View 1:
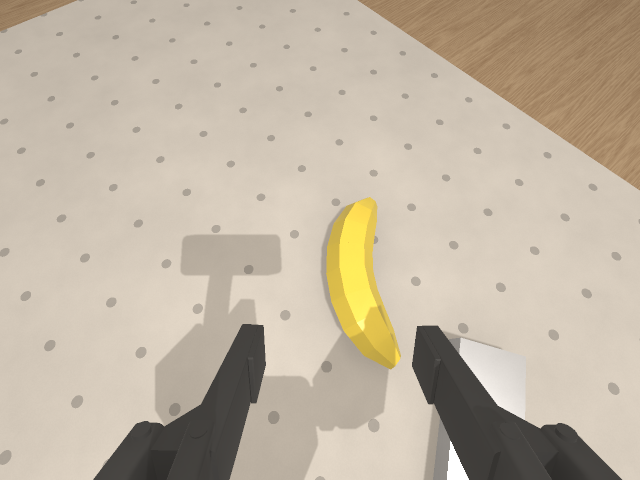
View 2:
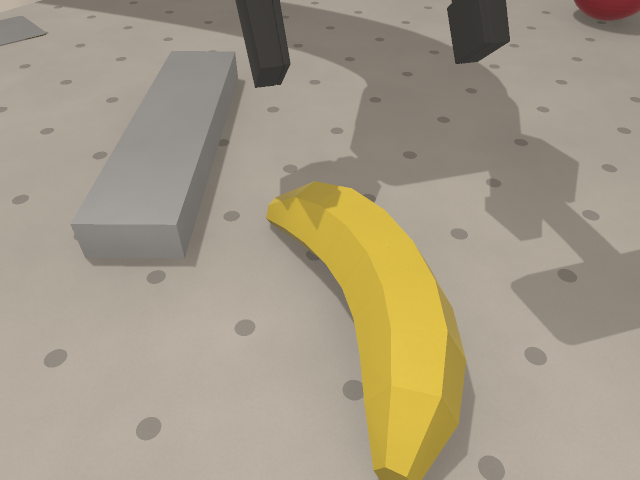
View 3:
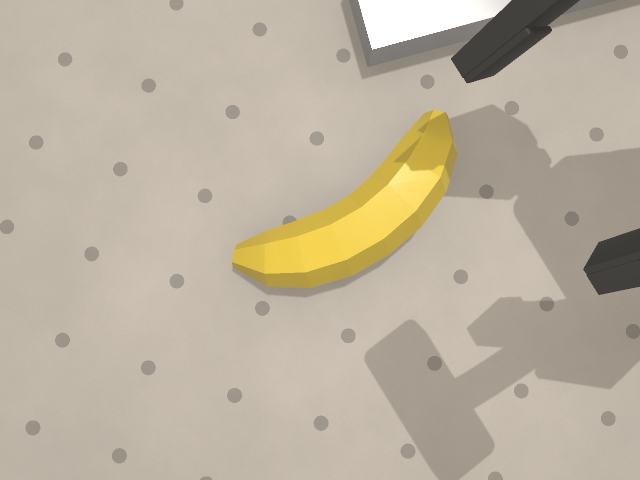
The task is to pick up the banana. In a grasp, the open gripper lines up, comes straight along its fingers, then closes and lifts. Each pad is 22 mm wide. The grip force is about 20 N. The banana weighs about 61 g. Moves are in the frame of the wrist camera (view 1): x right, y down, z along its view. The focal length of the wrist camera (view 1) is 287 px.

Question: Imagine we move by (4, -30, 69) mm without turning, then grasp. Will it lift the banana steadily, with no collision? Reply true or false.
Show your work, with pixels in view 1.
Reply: Open fingertips: (290, 264) and (387, 265)
Their height above the table: 14 mm
Way in: clear.
The fingers overlap it by 27 mm from their tips.
Width at the pads: 33 mm
Once gripped, the pads press on it head-on.
Weight: about 61 g
Center of mass: (357, 272)
The pads can hold that.
Answer: true
